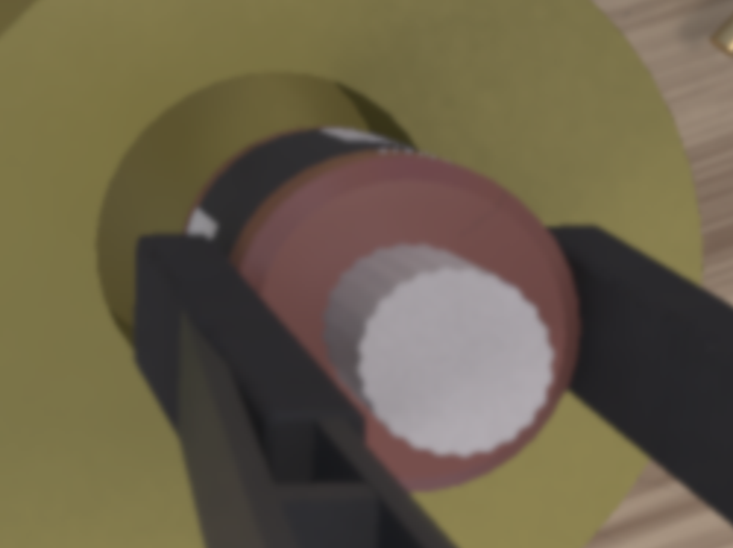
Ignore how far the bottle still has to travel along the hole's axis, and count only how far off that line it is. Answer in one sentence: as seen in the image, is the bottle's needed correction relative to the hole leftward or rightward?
Its needed correction is leftward.
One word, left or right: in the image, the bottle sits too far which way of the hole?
right
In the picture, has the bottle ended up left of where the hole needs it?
No
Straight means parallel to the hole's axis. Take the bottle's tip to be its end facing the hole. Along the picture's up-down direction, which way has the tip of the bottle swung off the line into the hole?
Downward
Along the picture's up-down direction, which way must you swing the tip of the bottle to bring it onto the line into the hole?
Upward
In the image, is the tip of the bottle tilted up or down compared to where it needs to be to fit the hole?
down
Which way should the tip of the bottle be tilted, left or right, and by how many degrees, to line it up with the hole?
Left, 6 degrees
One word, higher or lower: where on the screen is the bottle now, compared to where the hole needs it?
lower
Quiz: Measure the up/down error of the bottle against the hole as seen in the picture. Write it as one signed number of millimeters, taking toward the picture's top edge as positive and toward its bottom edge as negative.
-0.9 mm
